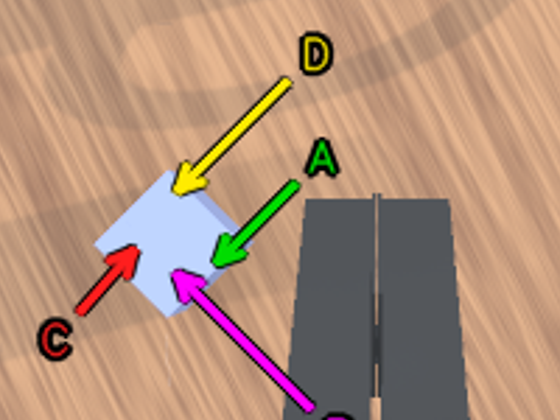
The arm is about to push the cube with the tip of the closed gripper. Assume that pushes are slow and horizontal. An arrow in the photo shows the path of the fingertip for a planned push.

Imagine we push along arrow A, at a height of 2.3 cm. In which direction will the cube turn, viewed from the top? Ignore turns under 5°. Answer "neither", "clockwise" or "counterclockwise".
clockwise
